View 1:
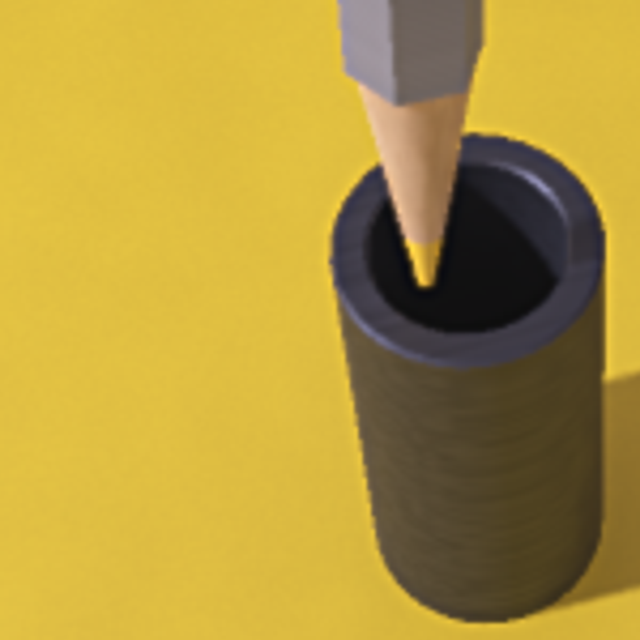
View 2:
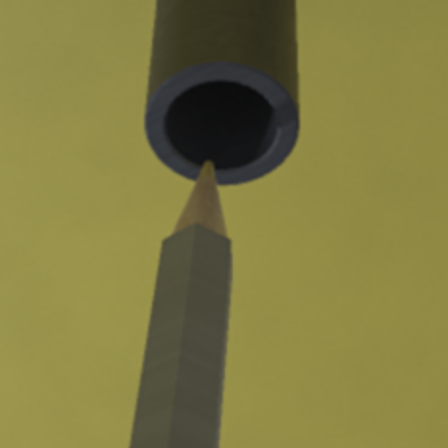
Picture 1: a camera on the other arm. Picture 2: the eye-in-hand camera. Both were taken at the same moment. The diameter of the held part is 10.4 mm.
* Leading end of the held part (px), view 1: (426, 281)
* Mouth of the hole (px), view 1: (467, 244)
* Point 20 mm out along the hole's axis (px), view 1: (456, 100)
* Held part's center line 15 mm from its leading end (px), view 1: (419, 149)
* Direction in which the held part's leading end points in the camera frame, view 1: [-0.02, 0.69, 0.72]
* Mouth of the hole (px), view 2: (221, 127)
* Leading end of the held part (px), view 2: (208, 164)
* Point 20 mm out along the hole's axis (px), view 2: (218, 220)
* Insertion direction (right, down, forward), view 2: [0.08, -0.64, 0.76]
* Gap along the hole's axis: 2 mm
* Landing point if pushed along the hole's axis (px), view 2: (208, 156)
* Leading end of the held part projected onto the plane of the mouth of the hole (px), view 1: (427, 293)

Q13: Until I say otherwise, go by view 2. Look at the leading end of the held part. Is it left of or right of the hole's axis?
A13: Left

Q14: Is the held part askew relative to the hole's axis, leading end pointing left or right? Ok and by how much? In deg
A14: 2.0° right

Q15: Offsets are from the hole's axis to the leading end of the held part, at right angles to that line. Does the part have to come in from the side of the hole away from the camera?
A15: Yes

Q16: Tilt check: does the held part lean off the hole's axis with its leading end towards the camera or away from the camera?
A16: Away

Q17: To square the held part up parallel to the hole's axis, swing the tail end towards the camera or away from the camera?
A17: Away
